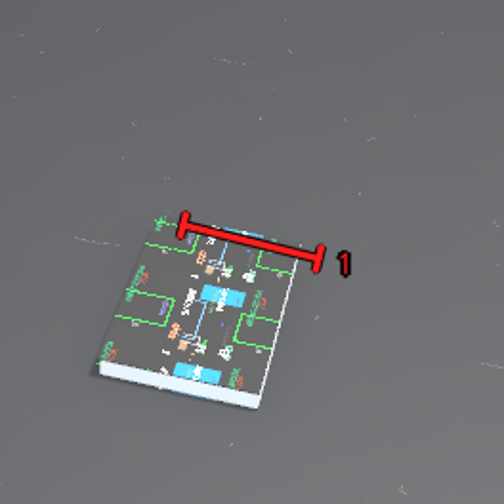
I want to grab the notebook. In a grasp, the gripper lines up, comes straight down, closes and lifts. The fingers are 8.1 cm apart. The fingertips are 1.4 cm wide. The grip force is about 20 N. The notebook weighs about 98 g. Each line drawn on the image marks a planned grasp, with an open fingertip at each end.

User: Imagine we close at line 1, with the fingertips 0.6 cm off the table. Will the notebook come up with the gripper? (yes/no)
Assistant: no
